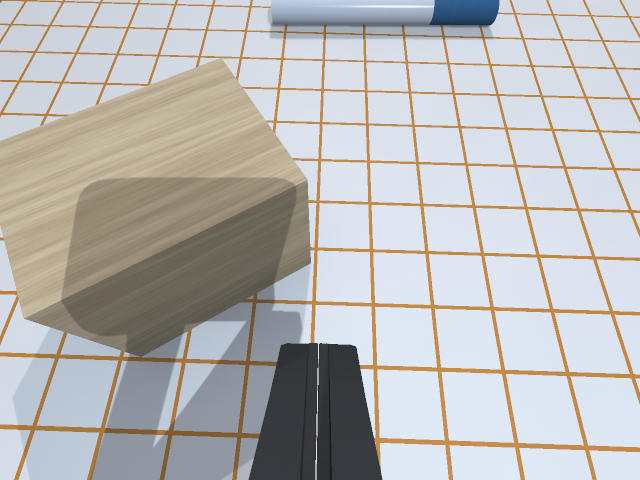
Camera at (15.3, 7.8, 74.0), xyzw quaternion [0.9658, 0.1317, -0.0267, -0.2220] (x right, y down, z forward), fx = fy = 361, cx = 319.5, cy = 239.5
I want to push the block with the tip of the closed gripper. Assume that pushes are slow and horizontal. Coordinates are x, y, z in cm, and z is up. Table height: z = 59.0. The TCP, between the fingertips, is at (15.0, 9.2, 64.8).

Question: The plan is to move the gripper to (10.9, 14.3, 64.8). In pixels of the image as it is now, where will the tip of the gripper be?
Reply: (239, 157)

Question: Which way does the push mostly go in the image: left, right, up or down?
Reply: up

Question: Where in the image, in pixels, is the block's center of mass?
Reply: (178, 216)

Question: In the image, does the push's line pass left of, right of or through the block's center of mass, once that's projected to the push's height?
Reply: Right of it

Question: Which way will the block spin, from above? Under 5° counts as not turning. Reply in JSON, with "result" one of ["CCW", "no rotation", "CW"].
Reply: {"result": "CCW"}

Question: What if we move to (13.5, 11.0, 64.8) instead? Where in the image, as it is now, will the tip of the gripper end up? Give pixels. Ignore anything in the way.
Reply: (286, 270)

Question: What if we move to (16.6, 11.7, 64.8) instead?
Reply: (402, 276)
